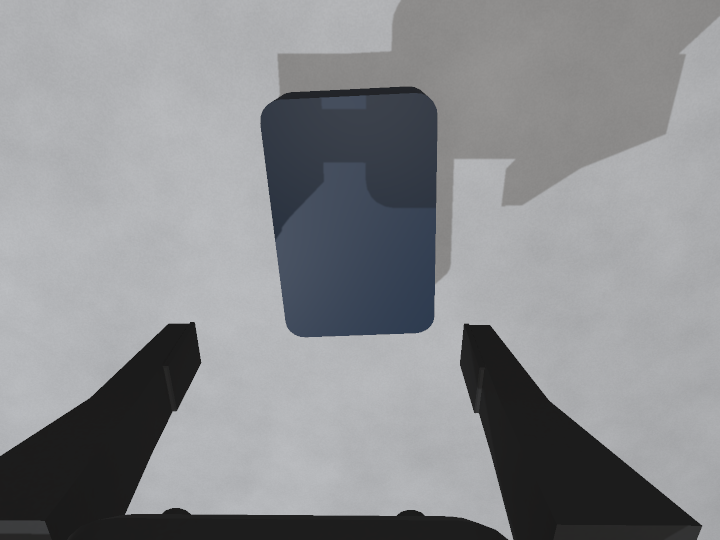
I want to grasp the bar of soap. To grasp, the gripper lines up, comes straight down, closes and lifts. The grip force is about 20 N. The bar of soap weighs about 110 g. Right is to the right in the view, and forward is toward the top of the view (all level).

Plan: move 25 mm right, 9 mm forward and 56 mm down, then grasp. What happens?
A finger hits the bar of soap on the way in.

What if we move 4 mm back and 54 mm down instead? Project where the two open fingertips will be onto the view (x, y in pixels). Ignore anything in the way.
[240, 277] and [436, 278]

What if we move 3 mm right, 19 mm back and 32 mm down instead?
[239, 338] and [450, 339]
